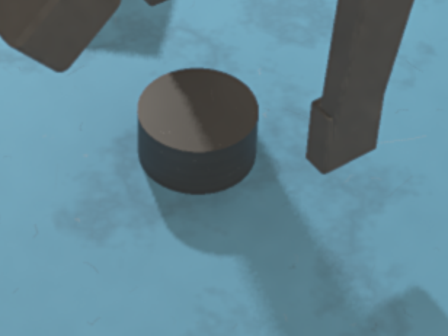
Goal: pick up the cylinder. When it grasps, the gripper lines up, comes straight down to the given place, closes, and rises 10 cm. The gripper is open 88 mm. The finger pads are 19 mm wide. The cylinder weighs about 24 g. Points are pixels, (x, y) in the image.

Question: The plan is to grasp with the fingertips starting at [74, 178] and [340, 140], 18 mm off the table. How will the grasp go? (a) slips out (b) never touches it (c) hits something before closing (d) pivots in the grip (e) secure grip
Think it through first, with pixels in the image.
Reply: Way in: clear.
The fingers overlap it by 2 mm from their tips.
They meet a corner or a slope.
That's too steep for friction to hold.
Answer: a
